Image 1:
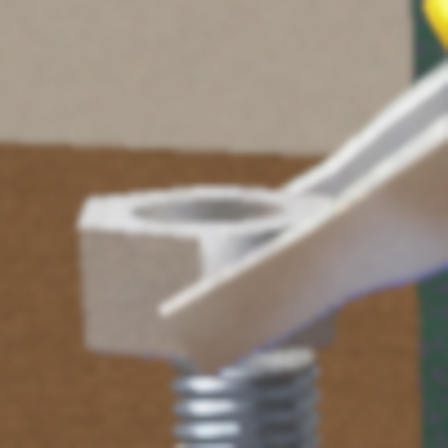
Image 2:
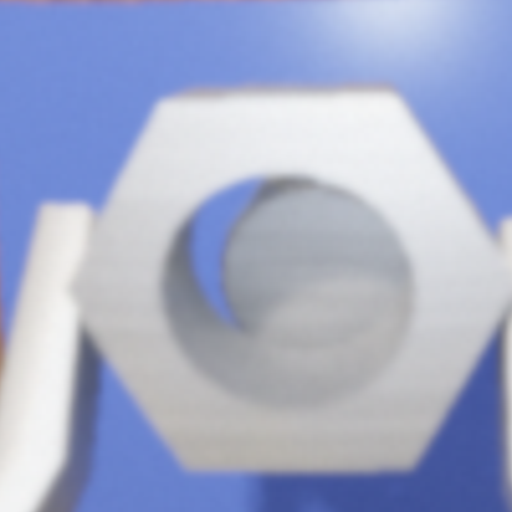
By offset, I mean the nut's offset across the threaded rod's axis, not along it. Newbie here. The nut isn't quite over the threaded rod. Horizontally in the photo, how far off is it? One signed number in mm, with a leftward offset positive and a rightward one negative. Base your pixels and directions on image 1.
+4 mm
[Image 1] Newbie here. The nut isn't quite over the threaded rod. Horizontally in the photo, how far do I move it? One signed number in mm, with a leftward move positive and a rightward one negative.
-4 mm
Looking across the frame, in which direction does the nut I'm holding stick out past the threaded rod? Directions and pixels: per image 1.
To the left.
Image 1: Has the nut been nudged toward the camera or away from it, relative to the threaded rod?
Toward it
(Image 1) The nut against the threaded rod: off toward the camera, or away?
toward the camera
